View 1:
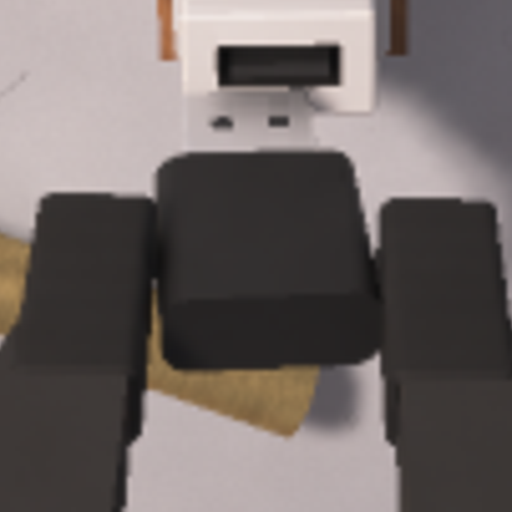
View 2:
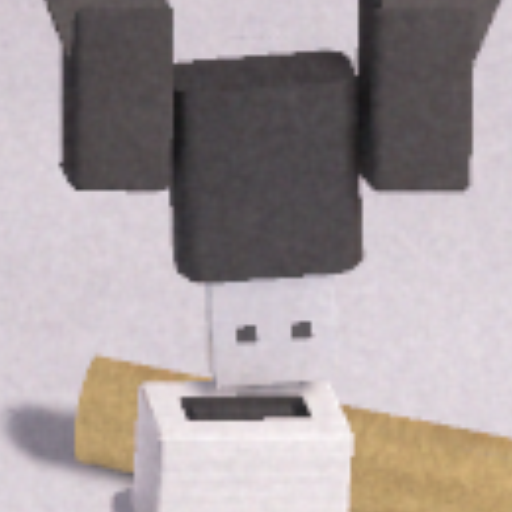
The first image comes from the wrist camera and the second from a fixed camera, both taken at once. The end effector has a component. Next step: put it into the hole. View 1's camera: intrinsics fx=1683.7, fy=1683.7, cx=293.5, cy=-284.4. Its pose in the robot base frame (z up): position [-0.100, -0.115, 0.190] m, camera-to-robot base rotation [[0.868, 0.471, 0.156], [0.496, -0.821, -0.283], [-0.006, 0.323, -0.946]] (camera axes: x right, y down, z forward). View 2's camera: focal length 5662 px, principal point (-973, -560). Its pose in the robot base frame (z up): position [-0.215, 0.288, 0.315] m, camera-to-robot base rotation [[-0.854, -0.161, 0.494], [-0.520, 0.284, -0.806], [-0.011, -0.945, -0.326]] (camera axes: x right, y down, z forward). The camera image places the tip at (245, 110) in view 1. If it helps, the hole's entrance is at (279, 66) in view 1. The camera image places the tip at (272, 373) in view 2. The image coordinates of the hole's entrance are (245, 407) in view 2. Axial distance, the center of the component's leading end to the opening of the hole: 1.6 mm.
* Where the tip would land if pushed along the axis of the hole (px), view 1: (246, 101)
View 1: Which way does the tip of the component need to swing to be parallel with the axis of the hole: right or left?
Right
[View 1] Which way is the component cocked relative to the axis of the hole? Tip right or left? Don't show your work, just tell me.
Left
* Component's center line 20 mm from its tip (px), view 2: (264, 188)
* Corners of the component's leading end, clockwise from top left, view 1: (183, 91), (307, 87), (306, 128), (183, 132)
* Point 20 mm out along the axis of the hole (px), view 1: (276, 188)
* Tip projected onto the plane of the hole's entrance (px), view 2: (271, 388)
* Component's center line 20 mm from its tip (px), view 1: (261, 236)
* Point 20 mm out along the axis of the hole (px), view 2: (257, 220)
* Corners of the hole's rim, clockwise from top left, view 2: (177, 396), (303, 395), (313, 419), (186, 420)
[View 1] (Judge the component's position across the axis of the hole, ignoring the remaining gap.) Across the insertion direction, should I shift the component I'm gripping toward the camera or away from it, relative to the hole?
I should shift it toward the camera.
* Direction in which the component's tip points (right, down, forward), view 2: [0.11, 0.94, 0.32]
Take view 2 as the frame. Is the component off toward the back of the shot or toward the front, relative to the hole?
Toward the back
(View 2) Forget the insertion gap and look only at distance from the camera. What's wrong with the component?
Too far from the camera.
